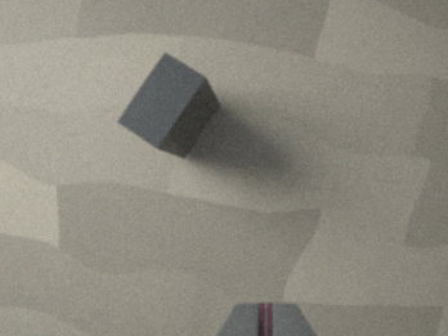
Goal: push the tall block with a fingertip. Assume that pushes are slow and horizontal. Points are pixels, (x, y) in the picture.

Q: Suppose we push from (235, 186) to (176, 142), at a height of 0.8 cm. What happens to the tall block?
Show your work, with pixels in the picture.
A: In the picture, it goes mostly left.
The center of mass is at (175, 111). Projected to the push's height, it's at (184, 119).
The push's line passes below the center of mass.
Pushing left, below the center of mass, turns it clockwise.
Answer: It slides, and turns clockwise by about 30° (seen from above).
